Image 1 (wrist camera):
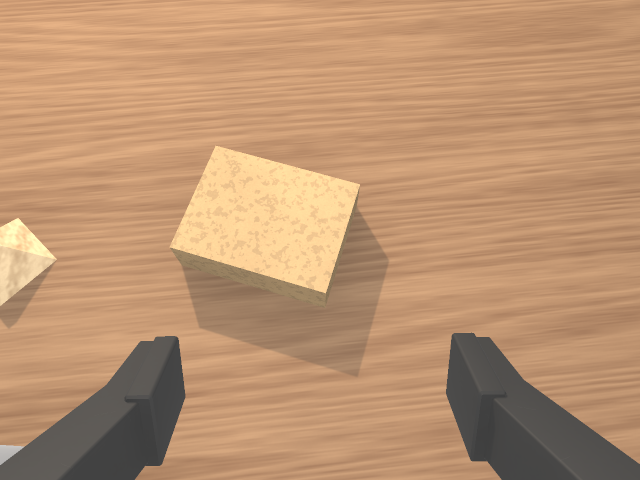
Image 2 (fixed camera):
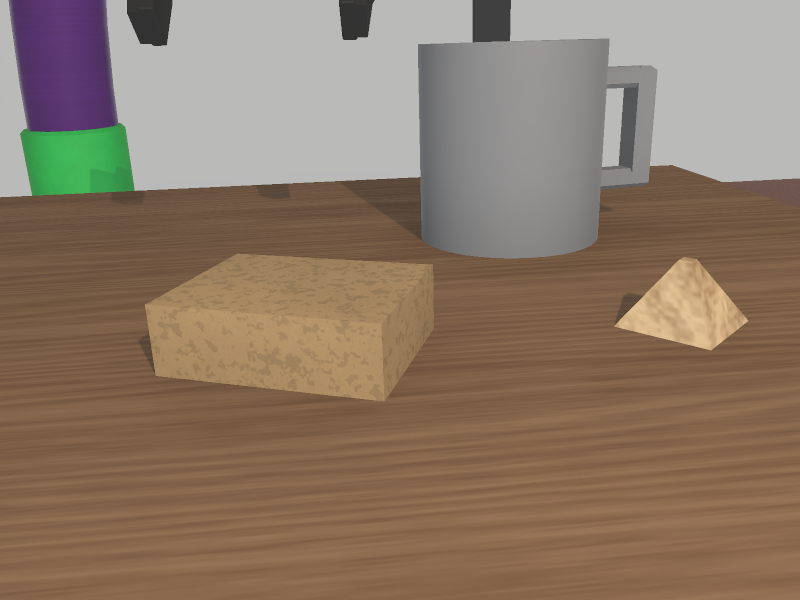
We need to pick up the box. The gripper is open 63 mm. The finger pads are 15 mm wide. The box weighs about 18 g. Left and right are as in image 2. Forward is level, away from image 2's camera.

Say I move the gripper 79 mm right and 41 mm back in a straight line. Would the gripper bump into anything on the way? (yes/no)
no
